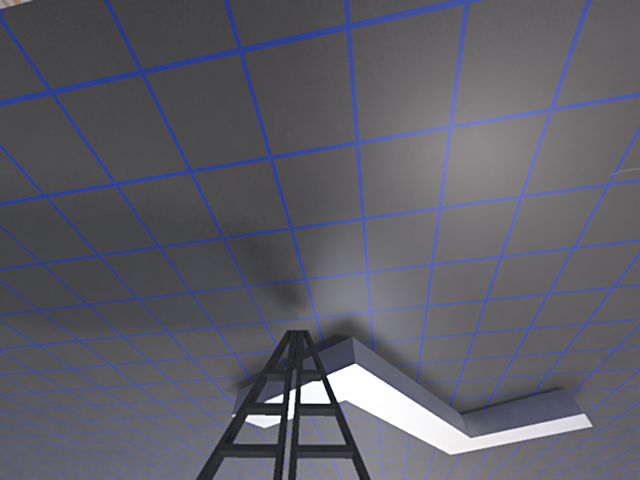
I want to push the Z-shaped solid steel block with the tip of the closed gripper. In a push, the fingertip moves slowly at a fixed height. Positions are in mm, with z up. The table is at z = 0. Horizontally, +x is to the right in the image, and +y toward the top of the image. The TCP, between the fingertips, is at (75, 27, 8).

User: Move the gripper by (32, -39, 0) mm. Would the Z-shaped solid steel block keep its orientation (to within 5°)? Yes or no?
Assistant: Yes

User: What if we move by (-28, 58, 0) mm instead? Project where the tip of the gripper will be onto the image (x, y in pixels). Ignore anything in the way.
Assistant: (195, 221)

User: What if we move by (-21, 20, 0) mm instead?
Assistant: (241, 304)
